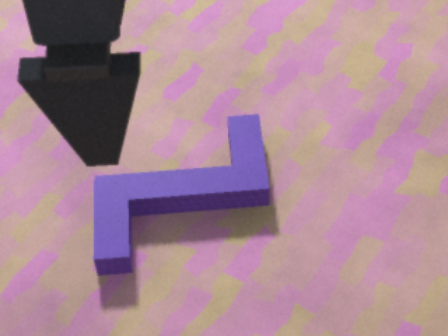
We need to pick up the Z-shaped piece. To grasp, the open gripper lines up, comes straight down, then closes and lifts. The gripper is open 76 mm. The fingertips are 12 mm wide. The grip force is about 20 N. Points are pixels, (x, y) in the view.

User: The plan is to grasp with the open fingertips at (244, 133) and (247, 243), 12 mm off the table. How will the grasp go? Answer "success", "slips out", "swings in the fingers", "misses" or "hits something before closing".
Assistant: hits something before closing
